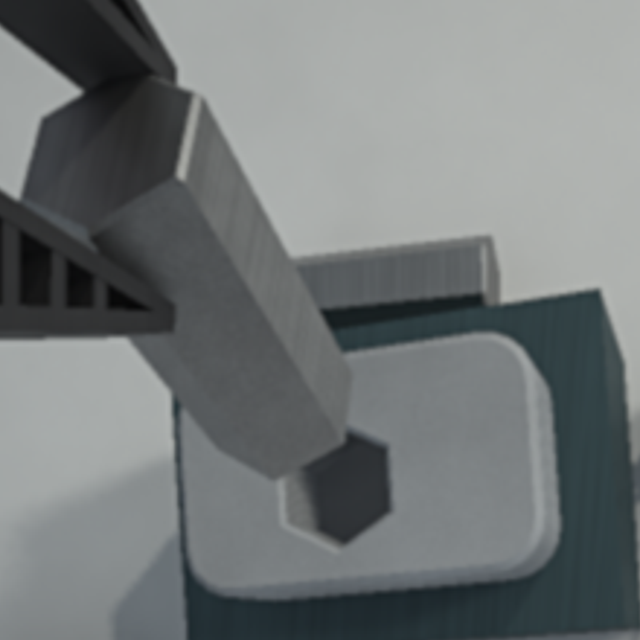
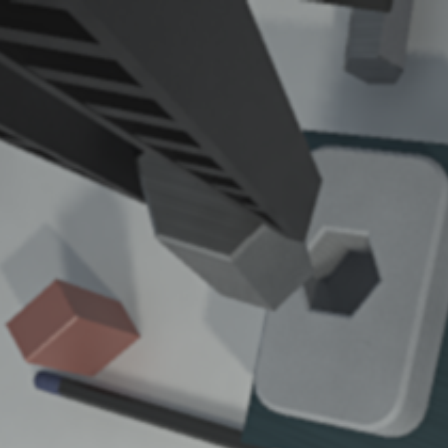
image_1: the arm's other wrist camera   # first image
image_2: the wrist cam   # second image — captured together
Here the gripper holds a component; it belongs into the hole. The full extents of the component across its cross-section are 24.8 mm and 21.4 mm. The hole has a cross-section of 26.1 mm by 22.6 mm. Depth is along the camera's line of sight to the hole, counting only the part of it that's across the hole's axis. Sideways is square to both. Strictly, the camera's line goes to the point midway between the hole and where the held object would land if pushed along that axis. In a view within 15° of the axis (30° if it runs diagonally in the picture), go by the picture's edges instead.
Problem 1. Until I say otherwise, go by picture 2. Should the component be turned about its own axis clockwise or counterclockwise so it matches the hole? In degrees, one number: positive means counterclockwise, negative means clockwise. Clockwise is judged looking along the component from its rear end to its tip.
5
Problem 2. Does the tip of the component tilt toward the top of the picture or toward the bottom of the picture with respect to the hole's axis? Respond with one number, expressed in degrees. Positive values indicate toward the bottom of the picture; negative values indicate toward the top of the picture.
-5
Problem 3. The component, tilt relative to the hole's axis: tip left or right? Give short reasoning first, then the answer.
Tip at [261, 257]
30 mm back along its center line: [239, 225]
If it were straight, that would be at [187, 213]
The difference has a component of 47.4 px right
At about 4.67 px/mm, that's 47.4 / 4.67 = 10.1 mm
Its rear end leans asin(10.1 / 30) = 20° that way, so its tip points left
Final answer: Left
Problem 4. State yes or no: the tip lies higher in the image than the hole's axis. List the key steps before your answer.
Tip at [261, 257], hole at [337, 272]
Gap along the axis ≈ 49.3 mm
Pushed straight in, it lands at [342, 306]
Its miss has a component of 34.8 px toward the bottom of the picture
Scale that way ≈ 3.56 px/mm
Offset = 34.8 / 3.56 = 9.8 mm
Final answer: No
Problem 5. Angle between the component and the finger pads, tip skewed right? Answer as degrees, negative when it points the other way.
-21
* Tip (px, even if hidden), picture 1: [286, 415]
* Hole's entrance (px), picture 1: [334, 485]
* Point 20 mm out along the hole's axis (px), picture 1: [299, 471]
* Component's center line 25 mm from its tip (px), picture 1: [223, 321]
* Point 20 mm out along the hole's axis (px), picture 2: [307, 251]
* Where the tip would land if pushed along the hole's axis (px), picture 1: [375, 461]
